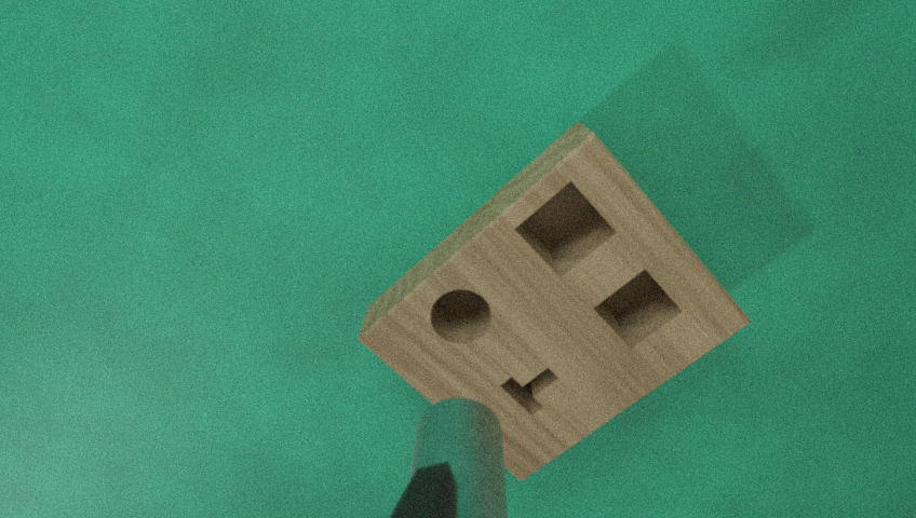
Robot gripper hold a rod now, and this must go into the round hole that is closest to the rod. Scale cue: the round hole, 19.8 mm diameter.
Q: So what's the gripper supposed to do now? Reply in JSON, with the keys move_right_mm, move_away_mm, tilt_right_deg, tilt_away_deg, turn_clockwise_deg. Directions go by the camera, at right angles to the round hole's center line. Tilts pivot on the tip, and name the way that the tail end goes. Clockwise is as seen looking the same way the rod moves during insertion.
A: {"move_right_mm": 0.1, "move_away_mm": 0.0, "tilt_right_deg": 1, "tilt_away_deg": 0, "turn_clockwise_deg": 0}
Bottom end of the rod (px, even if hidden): [459, 428]
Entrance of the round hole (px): [460, 317]
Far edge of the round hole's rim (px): [460, 343]
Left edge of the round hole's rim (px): [430, 316]
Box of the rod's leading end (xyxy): [425, 399, 493, 455]
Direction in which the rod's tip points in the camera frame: [0.03, -0.37, 0.93]
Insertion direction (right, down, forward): [0.01, -0.38, 0.93]
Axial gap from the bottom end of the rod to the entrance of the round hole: 54.2 mm
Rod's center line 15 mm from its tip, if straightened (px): [459, 475]
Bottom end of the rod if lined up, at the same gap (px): [460, 427]
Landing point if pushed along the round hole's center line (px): [460, 317]
